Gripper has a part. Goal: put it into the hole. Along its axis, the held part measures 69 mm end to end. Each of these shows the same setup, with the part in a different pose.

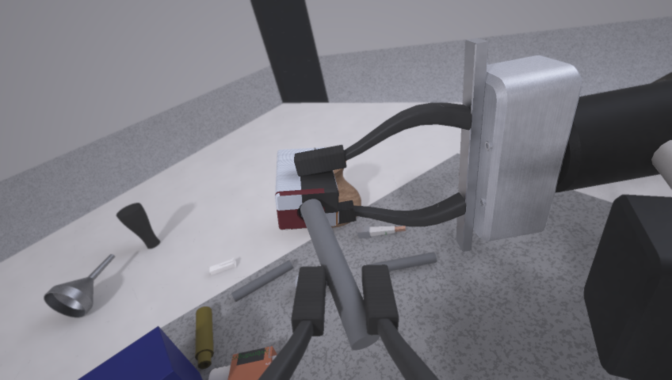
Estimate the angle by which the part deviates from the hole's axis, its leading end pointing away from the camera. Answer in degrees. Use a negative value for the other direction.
-11

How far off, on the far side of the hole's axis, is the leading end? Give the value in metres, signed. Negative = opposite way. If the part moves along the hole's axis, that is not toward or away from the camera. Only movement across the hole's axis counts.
-0.0049
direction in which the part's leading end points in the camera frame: [-0.34, -0.65, 0.68]

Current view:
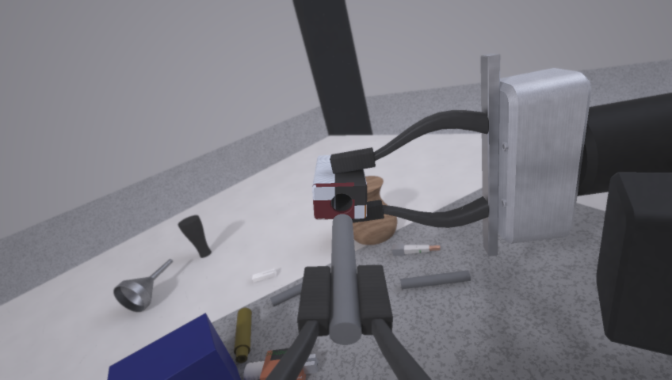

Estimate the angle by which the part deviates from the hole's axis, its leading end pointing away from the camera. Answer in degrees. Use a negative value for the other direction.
0

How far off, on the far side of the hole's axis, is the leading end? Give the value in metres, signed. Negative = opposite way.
0.0000
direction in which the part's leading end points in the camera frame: [-0.01, -0.44, 0.90]

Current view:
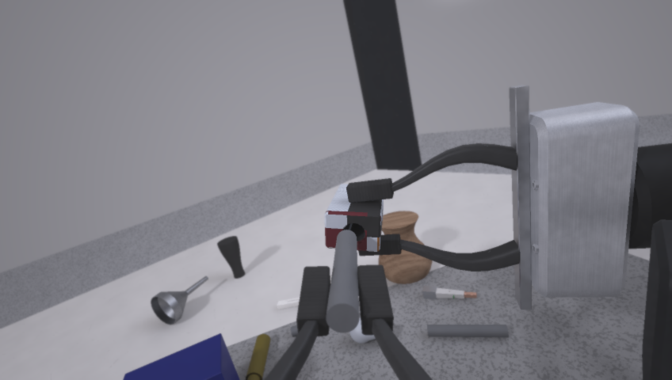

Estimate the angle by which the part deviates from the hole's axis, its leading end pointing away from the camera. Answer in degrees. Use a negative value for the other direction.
9

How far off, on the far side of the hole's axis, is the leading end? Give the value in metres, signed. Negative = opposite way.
-0.0010
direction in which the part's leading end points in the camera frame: [0.04, -0.22, 0.97]

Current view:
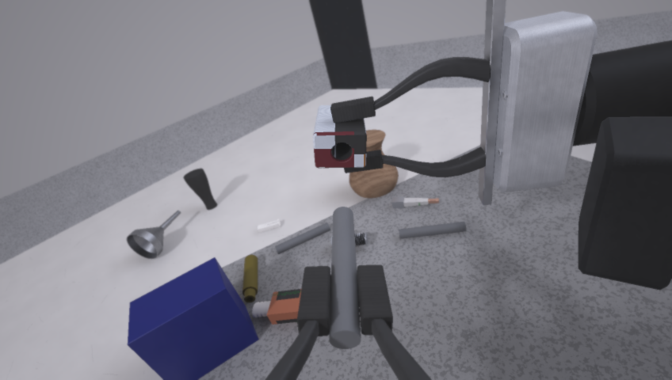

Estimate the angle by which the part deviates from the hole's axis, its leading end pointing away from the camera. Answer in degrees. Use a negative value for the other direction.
1

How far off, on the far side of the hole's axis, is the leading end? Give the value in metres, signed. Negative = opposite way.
0.0149
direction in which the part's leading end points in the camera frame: [0.00, -0.54, 0.84]
